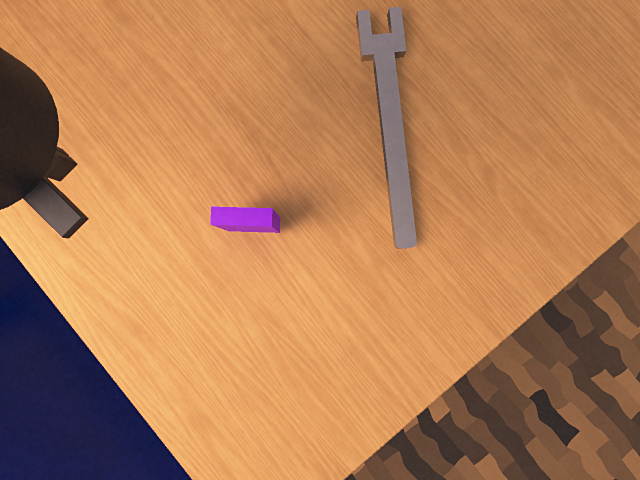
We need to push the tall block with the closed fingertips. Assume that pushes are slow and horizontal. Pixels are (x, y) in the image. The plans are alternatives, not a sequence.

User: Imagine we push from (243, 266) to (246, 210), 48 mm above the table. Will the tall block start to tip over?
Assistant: Yes.

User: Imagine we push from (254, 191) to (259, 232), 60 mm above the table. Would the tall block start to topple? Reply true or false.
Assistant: true
